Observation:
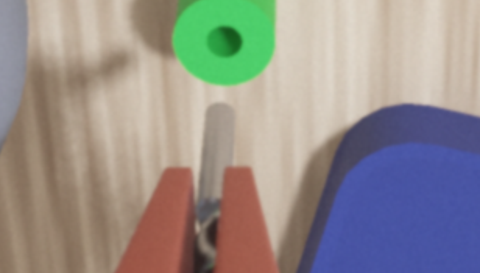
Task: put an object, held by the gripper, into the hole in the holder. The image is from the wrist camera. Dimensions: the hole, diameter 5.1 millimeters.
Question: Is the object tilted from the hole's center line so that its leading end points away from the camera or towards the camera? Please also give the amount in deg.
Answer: 0°
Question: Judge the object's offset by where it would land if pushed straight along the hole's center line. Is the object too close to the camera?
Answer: No.
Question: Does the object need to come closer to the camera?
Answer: Yes.
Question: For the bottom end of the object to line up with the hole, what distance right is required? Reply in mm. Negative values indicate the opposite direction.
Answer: 0
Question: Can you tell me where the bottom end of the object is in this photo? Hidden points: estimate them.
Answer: (220, 114)
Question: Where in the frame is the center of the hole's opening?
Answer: (224, 41)
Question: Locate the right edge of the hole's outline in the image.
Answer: (242, 43)
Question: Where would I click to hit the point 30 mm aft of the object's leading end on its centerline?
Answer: (210, 246)
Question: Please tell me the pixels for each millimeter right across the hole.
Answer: 7.2
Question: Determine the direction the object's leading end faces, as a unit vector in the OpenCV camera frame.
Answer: [0.00, -0.52, 0.85]
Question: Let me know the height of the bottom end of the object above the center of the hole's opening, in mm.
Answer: 17 mm
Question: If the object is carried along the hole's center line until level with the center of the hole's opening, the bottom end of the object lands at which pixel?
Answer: (225, 53)
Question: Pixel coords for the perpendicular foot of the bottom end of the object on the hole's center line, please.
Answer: (219, 101)
